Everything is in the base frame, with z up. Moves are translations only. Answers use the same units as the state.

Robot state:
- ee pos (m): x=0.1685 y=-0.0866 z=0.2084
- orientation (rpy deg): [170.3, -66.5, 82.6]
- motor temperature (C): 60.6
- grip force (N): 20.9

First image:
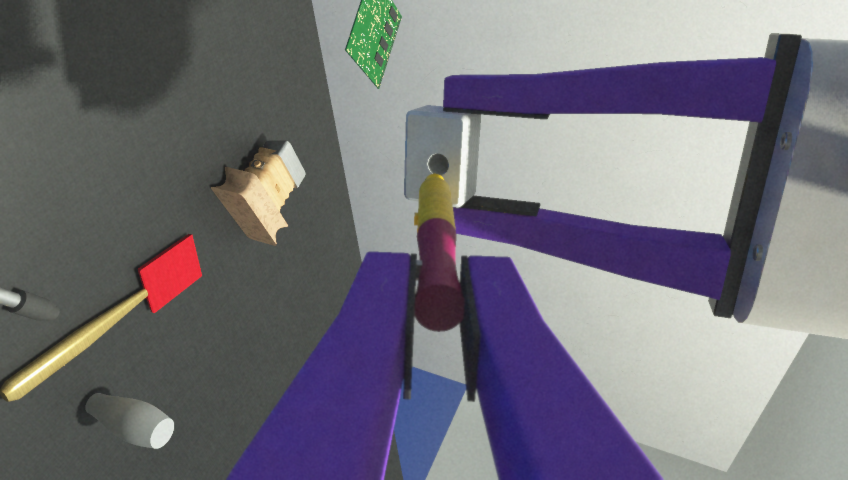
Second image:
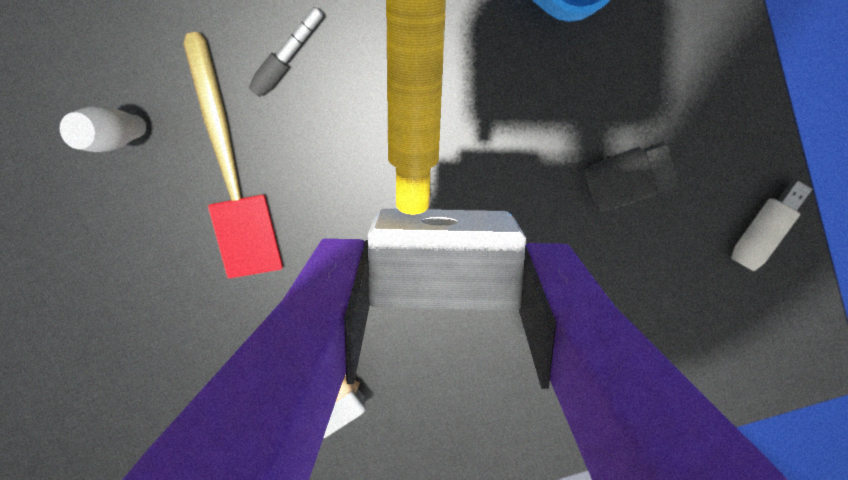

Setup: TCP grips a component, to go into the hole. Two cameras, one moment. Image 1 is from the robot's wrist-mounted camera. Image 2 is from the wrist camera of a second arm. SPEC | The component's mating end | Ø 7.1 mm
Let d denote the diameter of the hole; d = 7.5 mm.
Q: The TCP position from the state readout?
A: x=0.1685 y=-0.0866 z=0.2084
